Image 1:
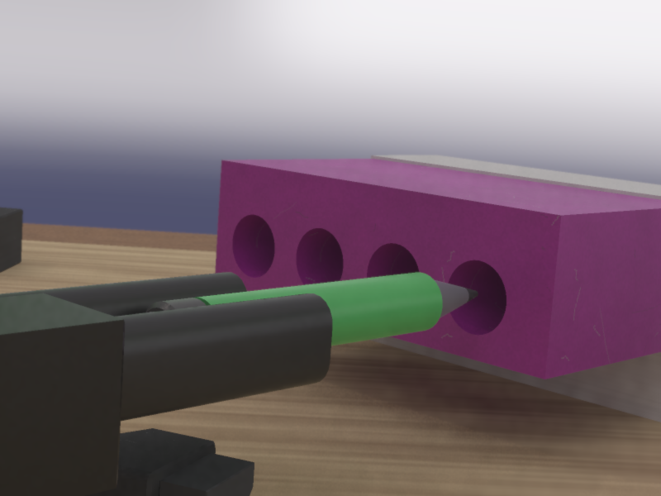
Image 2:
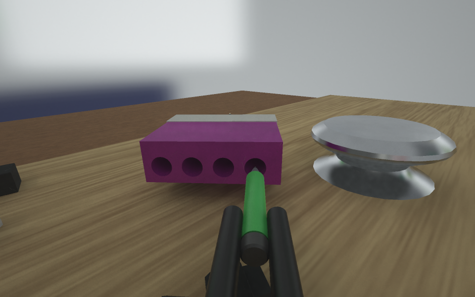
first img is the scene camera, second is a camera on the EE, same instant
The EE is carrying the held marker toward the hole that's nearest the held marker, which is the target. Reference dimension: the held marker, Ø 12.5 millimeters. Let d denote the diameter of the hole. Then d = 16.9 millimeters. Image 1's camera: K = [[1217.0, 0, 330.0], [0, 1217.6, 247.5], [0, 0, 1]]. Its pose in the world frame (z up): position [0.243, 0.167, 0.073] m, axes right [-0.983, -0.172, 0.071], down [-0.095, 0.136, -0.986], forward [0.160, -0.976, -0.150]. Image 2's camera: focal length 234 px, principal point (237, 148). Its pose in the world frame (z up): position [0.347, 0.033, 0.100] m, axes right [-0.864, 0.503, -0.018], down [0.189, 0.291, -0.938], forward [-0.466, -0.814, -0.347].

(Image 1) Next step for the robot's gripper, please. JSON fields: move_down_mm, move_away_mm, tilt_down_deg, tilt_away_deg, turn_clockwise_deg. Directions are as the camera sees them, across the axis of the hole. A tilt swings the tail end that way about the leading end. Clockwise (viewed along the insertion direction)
{"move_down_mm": 0.9, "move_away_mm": 0.3, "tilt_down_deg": 0, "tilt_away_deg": 0, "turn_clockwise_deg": 0}
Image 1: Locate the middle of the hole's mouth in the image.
(475, 297)
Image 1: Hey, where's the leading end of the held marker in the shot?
(475, 293)
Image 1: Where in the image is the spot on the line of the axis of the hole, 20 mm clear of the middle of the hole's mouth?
(418, 305)
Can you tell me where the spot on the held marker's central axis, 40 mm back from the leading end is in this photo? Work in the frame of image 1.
(353, 310)
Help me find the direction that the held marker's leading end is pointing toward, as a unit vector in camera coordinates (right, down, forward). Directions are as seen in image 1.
[0.70, -0.06, 0.71]
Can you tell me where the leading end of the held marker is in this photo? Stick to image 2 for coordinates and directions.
(255, 167)
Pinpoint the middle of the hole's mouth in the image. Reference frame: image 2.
(255, 168)
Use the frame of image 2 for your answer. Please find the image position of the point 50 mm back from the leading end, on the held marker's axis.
(254, 203)
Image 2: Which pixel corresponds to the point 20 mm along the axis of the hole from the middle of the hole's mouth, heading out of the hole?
(255, 180)
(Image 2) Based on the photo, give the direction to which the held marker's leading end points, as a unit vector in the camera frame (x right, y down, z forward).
[0.07, -0.35, 0.93]
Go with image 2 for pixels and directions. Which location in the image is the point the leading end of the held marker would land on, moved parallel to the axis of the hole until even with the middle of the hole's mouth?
(255, 167)
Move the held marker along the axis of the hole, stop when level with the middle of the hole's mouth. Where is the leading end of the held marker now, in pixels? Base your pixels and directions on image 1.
(476, 293)
